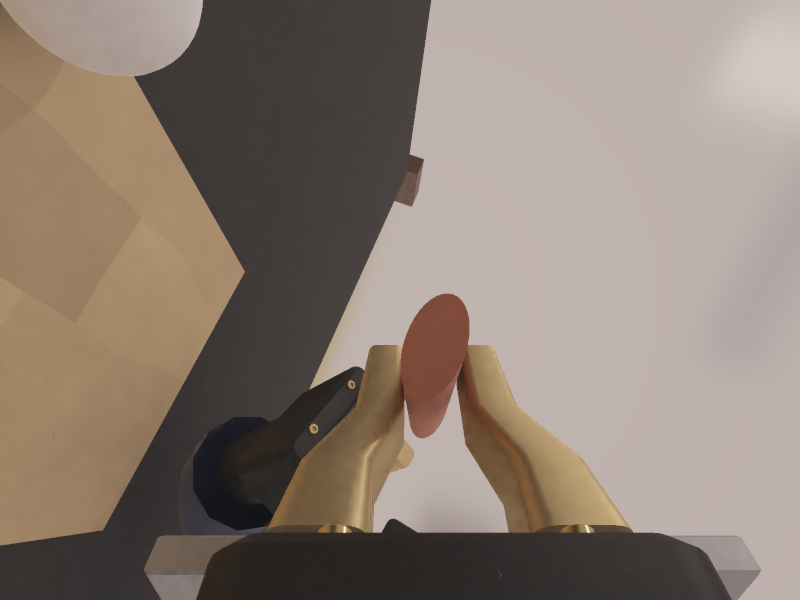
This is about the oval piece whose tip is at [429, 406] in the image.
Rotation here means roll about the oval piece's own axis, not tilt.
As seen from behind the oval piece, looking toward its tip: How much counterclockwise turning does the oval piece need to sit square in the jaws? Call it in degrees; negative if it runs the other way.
+20

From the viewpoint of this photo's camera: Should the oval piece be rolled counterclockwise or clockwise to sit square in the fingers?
Counterclockwise
